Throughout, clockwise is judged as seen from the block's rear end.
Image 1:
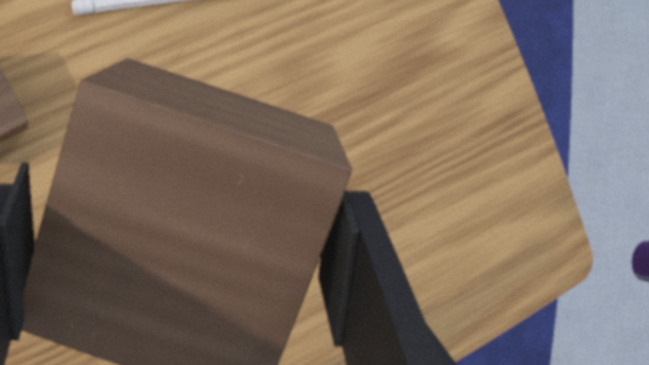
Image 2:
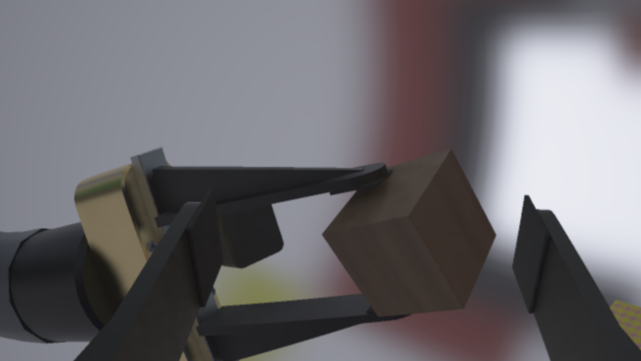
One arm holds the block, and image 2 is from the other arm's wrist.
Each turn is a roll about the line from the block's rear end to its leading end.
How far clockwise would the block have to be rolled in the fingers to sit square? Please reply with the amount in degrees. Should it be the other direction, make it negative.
-16

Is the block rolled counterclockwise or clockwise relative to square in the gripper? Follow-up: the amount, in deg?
clockwise, 16°
